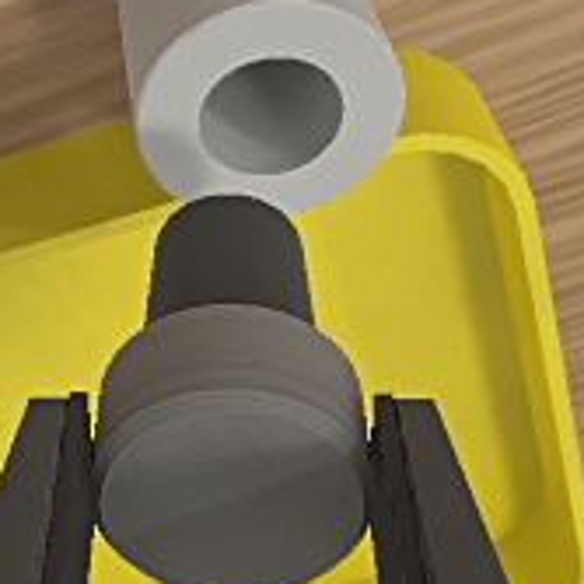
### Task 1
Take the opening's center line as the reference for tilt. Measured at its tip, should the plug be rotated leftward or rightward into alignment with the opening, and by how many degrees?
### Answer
Leftward, 7°
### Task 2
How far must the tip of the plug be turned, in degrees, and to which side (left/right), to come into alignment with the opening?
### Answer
7 degrees, left
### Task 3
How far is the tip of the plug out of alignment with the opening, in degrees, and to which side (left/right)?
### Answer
7 degrees, right
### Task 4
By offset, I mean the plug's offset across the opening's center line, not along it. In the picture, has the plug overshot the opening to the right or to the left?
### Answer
It has overshot to the left.
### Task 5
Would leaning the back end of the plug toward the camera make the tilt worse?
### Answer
Yes
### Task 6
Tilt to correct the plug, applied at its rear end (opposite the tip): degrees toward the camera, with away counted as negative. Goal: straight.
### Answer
-7°
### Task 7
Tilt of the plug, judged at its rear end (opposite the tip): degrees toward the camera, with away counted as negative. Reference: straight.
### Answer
7°
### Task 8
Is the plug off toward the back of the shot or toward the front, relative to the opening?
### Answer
Toward the back
